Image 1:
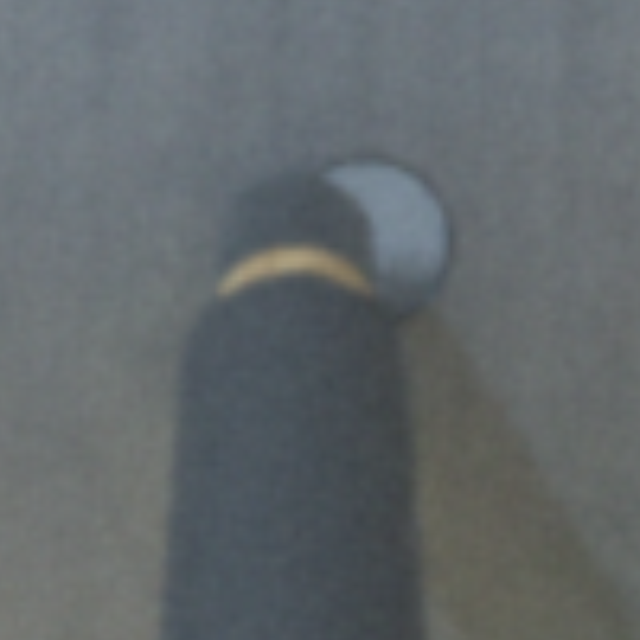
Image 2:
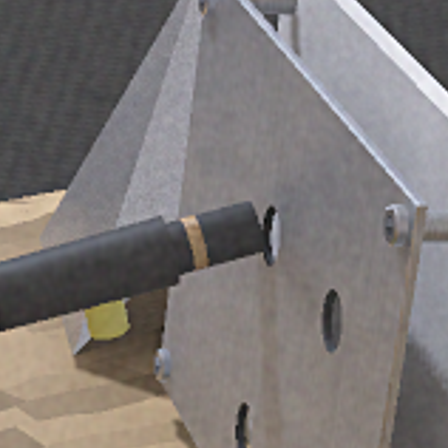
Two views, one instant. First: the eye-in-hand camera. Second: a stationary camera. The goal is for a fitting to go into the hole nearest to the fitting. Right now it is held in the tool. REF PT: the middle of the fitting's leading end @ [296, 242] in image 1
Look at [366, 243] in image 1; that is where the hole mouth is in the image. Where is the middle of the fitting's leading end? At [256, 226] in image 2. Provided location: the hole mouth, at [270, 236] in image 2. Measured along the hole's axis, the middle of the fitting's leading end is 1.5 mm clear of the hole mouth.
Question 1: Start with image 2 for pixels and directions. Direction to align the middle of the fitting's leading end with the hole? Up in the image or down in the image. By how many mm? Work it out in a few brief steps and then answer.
Leading end at [256, 226], hole at [270, 236]
Gap along the axis ≈ 1.5 mm
Pushed straight in, it lands at [264, 226]
Its miss has a component of 9.7 px up in the image
Scale that way ≈ 5.66 px/mm
Offset = 9.7 / 5.66 = 1.7 mm
Answer: 1.7 mm down
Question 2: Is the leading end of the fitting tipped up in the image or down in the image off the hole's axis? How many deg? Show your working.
Leading end at [256, 226]
30 mm back along its center line: [94, 271]
If it were straight, that would be at [91, 222]
The difference has a component of 48.1 px down in the image
At about 5.68 px/mm, that's 48.1 / 5.68 = 8.5 mm
Its rear end leans asin(8.5 / 30) = 16° that way, so its leading end points up in the image
Answer: 16° up
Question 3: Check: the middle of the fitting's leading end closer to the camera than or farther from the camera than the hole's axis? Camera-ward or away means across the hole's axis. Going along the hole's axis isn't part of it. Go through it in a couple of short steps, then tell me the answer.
Leading end at [256, 226], hole at [270, 236]
Gap along the axis ≈ 1.5 mm
Pushed straight in, it lands at [264, 226]
Its miss has a component of 6.6 px farther from the camera
Scale that way ≈ 1.63 px/mm
Offset = 6.6 / 1.63 = 4.0 mm
Answer: farther
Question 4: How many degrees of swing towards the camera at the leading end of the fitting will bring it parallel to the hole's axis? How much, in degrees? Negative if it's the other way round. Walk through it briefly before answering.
If it were straight, the fitting would be seen about 73° from end-on
It's seen about 80° from end-on
Its rear end leans 80 - 73 = 7° farther from the camera, so its leading end points closer to the camera
Answer: -7
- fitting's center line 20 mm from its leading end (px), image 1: [294, 413]
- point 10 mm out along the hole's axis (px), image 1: [372, 271]
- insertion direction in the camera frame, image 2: [0.98, 0.01, 0.20]
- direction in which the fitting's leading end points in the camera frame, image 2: [0.96, -0.27, 0.07]
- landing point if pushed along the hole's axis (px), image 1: [296, 238]
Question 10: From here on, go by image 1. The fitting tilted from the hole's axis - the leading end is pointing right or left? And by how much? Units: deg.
0°
